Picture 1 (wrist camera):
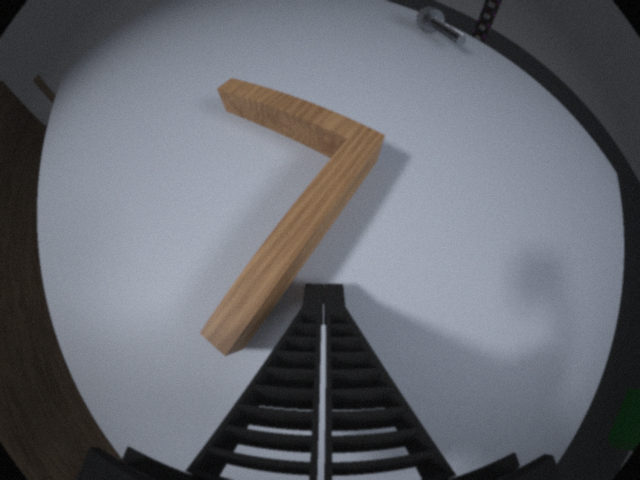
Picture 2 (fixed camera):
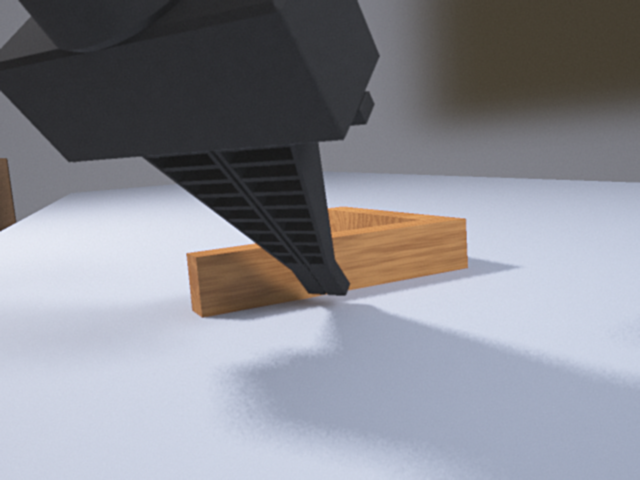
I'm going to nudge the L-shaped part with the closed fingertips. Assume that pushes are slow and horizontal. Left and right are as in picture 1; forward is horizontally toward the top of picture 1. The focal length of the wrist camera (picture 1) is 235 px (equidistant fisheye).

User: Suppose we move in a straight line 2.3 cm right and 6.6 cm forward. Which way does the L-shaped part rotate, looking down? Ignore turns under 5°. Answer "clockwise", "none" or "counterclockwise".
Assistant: none
